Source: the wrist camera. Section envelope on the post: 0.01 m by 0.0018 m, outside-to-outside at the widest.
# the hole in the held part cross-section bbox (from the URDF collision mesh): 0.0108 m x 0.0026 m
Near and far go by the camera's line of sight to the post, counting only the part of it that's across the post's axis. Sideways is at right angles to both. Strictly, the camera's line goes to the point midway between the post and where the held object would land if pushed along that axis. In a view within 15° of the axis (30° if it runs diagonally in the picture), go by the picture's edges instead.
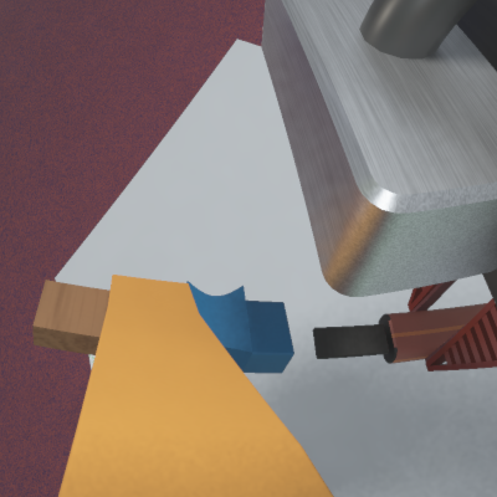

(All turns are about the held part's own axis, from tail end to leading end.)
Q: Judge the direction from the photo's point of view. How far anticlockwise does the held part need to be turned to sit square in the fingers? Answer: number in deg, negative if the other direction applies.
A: 25
